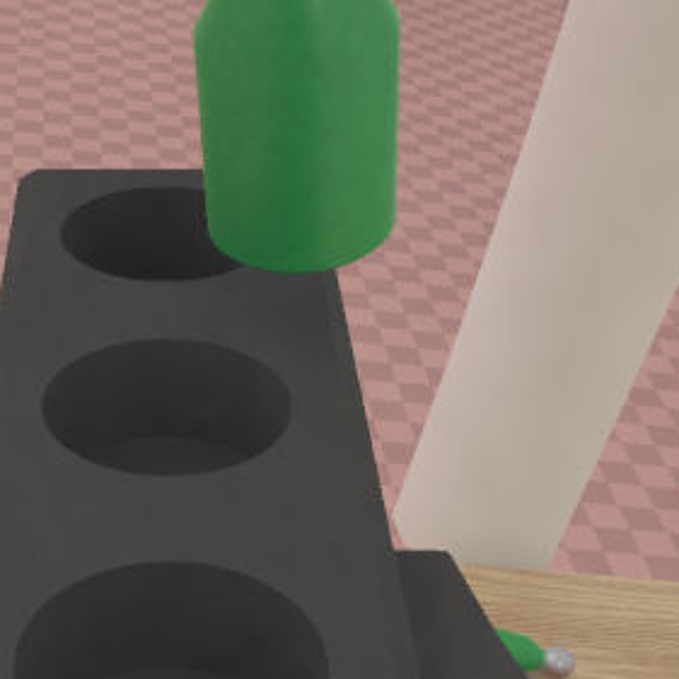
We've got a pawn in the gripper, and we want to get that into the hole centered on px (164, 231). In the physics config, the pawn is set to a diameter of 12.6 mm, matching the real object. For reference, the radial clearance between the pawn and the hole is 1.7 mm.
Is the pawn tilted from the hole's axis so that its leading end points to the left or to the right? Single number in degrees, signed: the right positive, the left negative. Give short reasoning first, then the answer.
Leading end at (301, 225)
10 mm back along its center line: (297, 86)
If it were straight, that would be at (311, 79)
The difference has a component of 14.6 px to the left
At about 15.86 px/mm, that's 14.6 / 15.86 = 0.9 mm
Its tail end leans asin(0.9 / 10) = 5° that way, so its leading end points to the right
Answer: +5
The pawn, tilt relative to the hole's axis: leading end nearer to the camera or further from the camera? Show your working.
If it were straight, the pawn would be seen about 64° from end-on
It's seen about 58° from end-on
Its tail end leans 64 - 58 = 6° nearer to the camera, so its leading end points further from the camera
Answer: further
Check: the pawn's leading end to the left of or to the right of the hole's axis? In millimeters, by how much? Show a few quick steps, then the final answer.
Leading end at (301, 225), hole at (164, 231)
Gap along the axis ≈ 6.3 mm
Pushed straight in, it lands at (295, 308)
Its miss has a component of 133.4 px to the right
Scale that way ≈ 13.56 px/mm
Offset = 133.4 / 13.56 = 9.8 mm
Answer: right, 9.8 mm
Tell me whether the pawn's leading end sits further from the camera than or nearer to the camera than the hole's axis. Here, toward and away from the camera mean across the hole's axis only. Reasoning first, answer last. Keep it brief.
Leading end at (301, 225), hole at (164, 231)
Gap along the axis ≈ 6.3 mm
Pushed straight in, it lands at (295, 308)
Its miss has a component of 72.9 px nearer to the camera
Scale that way ≈ 6.4 px/mm
Offset = 72.9 / 6.4 = 11.4 mm
Answer: nearer
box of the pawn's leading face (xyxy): [216, 181, 388, 273]
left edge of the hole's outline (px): (60, 229)
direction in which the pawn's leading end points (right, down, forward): [0.10, 0.70, 0.71]
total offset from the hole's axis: 15.0 mm
